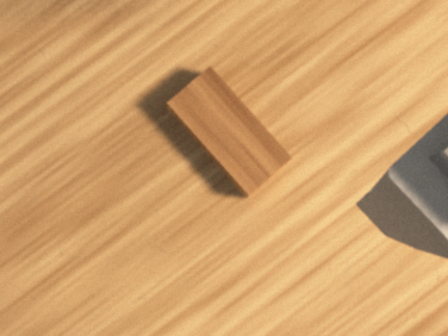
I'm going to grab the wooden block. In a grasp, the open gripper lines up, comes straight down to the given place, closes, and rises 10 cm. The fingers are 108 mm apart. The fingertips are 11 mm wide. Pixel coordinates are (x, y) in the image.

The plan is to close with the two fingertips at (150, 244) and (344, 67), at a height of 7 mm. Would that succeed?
Yes
